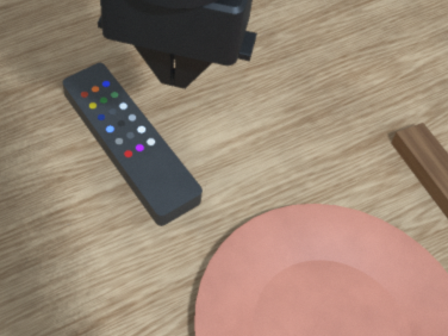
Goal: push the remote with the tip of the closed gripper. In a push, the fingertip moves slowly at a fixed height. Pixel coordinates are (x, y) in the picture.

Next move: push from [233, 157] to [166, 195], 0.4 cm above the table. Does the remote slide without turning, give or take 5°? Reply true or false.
false
